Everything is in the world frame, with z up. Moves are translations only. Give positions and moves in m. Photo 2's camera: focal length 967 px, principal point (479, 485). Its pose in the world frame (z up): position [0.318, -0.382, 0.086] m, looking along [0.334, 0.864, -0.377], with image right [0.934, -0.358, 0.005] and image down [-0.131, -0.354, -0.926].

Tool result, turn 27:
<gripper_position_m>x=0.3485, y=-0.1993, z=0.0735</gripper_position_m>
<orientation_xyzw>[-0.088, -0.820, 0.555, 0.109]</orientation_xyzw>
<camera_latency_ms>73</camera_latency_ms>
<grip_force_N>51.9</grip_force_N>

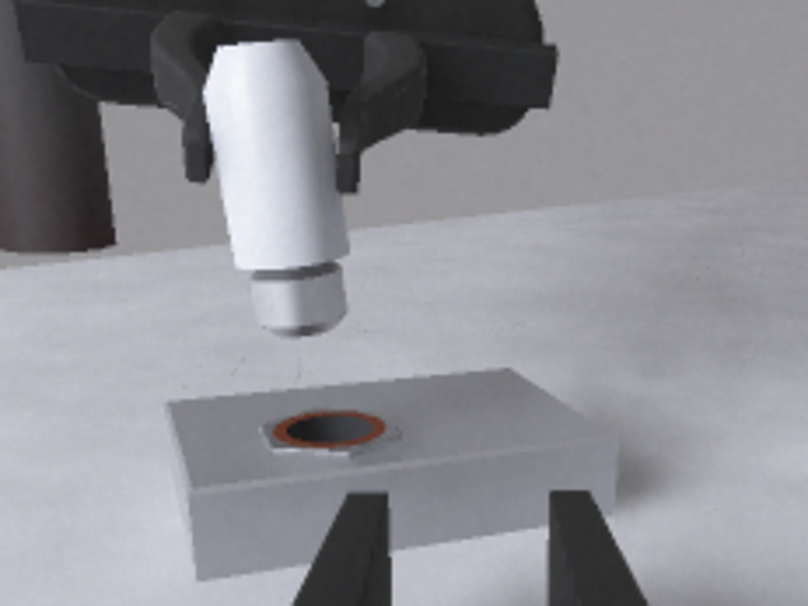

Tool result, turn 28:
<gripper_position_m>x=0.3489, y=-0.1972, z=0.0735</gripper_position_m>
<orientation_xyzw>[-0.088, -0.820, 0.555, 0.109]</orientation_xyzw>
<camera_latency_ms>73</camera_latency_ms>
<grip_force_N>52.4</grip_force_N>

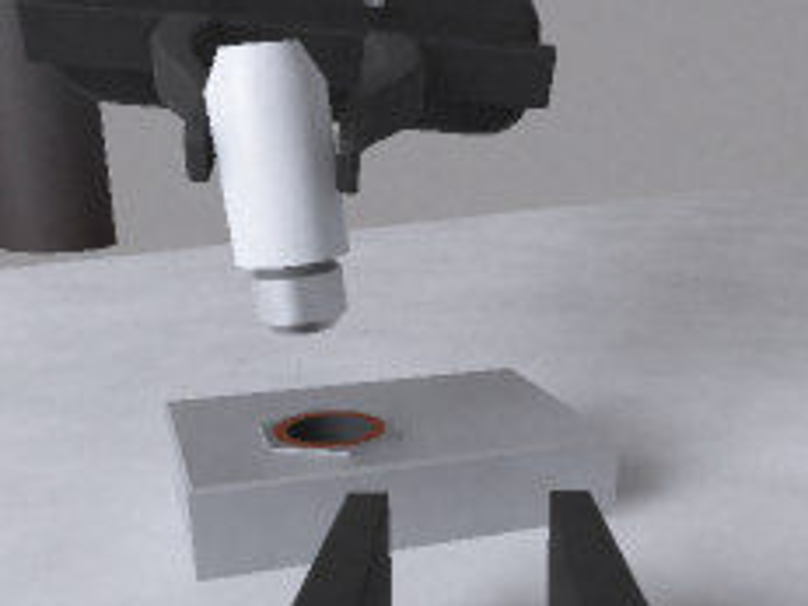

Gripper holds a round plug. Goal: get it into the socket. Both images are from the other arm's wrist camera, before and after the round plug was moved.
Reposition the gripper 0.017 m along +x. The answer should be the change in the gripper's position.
x=0.0170, y=0.0000, z=0.0000
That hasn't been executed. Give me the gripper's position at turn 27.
x=0.3485, y=-0.1993, z=0.0735
